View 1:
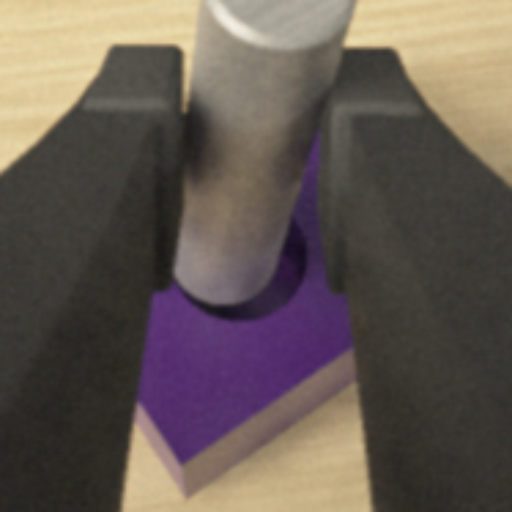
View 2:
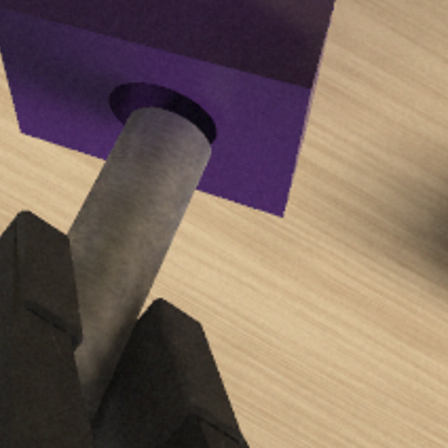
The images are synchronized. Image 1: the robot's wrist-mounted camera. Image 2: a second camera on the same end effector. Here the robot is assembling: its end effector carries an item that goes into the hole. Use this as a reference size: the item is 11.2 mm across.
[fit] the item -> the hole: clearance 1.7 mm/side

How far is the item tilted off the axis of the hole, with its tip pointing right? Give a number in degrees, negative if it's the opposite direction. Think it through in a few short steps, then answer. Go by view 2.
Tip at (170, 133)
20 mm back along its center line: (105, 266)
If it were straight, that would be at (118, 275)
The difference has a component of 15.0 px left
At about 8.89 px/mm, that's 15.0 / 8.89 = 1.7 mm
Its back end leans asin(1.7 / 20) = 5° that way, so its tip points right
=> 5
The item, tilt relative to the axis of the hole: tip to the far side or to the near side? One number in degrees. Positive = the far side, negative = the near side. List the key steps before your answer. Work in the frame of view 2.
If it were straight, the item would be seen about 61° from end-on
It's seen about 58° from end-on
Its back end leans 61 - 58 = 3° to the near side, so its tip points to the far side
=> 3
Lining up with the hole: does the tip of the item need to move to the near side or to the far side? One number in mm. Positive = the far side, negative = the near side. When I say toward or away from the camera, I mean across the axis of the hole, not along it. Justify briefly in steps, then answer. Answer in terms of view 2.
View 2: tip at (170, 133), hole at (161, 117)
View 1: tip at (222, 254), hole at (238, 255)
Let g be the gap along the axis, d the offset away from view 2's camera, and s the offset to the right in view 2
s ≈ 1.8 mm
In view 2 it looks 1.5 mm out along the axis: 0.87 g + 0.5 d = 1.5
In view 1 it looks 0.1 mm out along the axis: 0.38 g + 0.85 d - 0.37 s = 0.1
Solving: g = 1.6 mm, d = 0.2 mm
=> -0.2
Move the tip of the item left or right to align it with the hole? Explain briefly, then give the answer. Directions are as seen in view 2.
Tip at (170, 133), hole at (161, 117)
Gap along the axis ≈ 1.7 mm
Pushed straight in, it lands at (174, 123)
Its miss has a component of 14.1 px right
Scale that way ≈ 7.88 px/mm
Offset = 14.1 / 7.88 = 1.8 mm
=> Left
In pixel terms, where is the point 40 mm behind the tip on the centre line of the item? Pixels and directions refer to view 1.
(264, 60)
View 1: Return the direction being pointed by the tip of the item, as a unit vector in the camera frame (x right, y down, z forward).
[-0.09, 0.50, 0.86]
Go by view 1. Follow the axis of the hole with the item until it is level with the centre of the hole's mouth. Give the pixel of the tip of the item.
(222, 260)
